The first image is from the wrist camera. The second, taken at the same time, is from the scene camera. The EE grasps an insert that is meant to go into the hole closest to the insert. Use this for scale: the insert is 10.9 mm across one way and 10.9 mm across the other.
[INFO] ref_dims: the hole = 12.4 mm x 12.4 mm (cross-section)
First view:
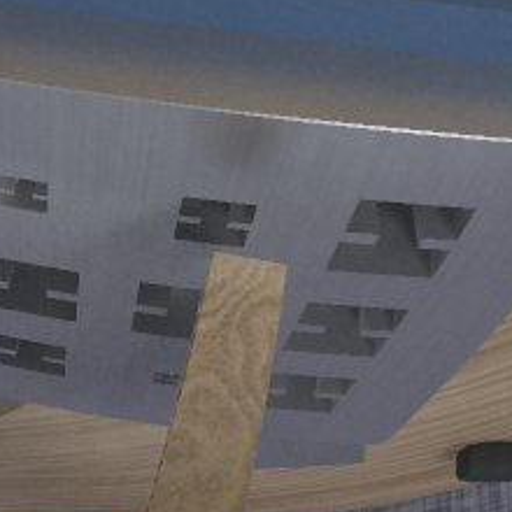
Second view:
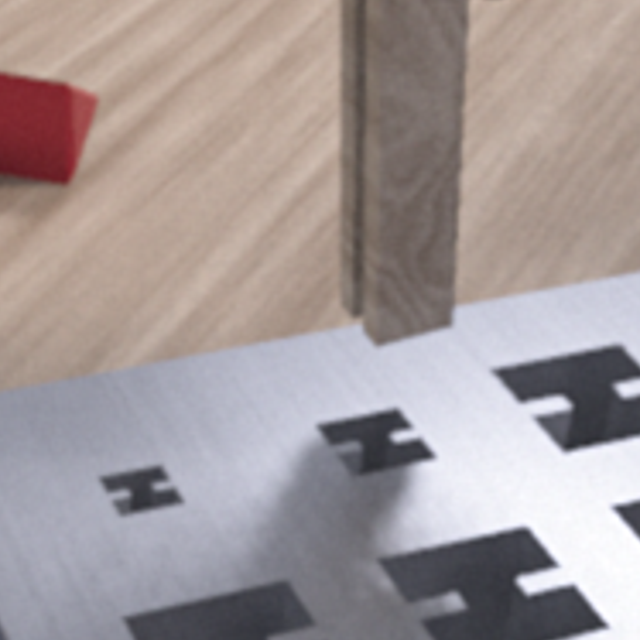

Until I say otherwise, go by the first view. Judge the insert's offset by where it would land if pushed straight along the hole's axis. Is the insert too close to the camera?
Yes.
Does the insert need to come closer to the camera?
No.
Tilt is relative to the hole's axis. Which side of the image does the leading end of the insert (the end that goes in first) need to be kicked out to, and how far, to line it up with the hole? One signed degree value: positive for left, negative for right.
5°
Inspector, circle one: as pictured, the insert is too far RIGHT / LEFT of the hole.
Right
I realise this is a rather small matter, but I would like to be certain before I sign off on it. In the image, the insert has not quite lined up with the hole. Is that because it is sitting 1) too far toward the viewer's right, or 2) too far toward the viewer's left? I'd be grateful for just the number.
1
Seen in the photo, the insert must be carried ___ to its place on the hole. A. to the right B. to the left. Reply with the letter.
B
